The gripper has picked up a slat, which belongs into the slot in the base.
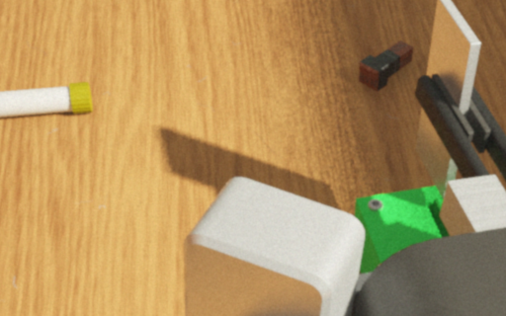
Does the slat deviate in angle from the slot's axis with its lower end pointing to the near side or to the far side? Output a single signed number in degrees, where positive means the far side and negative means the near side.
-0.7
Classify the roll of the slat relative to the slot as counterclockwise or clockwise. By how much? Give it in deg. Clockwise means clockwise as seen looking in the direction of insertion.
2.7° counterclockwise
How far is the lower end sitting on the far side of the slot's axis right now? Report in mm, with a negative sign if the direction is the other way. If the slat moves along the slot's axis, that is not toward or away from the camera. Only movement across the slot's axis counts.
18.9
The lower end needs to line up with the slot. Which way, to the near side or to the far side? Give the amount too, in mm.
18.9 mm to the near side
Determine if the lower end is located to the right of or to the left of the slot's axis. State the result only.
Left
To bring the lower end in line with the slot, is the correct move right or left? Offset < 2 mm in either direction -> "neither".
Right
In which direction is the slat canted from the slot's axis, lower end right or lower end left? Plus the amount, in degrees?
1.2° left
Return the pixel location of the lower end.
(433, 173)
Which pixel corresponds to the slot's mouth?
(443, 226)
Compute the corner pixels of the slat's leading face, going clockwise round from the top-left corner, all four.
(415, 150), (423, 148), (451, 198), (442, 199)
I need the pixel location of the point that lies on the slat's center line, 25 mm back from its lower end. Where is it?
(442, 117)
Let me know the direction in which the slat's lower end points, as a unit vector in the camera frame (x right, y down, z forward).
[-0.11, 0.70, 0.71]
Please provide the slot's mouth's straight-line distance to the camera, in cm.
31.6 cm
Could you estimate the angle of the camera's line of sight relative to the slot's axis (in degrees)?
44.7
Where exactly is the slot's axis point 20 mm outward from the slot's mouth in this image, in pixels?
(449, 184)
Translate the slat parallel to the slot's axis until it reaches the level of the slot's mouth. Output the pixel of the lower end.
(431, 186)
